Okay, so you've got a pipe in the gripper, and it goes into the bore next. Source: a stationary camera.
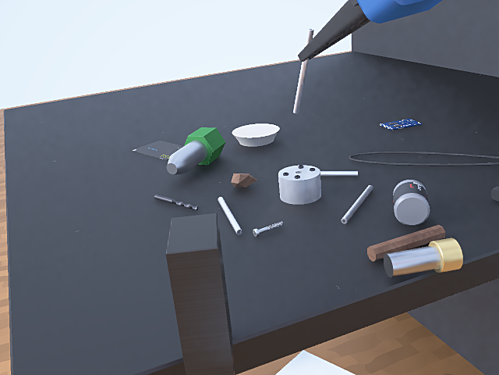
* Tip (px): (295, 112)
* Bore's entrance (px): (298, 172)
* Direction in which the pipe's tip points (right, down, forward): [-0.12, 0.84, 0.52]
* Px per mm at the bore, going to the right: 0.9
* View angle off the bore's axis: 69 degrees
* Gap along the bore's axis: 66.0 mm
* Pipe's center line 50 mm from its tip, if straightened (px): (293, 64)
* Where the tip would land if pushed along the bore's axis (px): (299, 171)

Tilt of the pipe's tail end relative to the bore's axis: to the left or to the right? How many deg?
Right, 13 degrees

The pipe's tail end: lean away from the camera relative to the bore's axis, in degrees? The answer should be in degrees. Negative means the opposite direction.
-9

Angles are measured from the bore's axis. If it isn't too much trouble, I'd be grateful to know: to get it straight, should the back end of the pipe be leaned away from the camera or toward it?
Away

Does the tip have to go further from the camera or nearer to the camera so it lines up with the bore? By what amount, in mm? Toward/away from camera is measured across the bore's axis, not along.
Unclear from this view: somewhere between 7.0 mm nearer and 6.0 mm further. I'd look again from closer, or from another side.
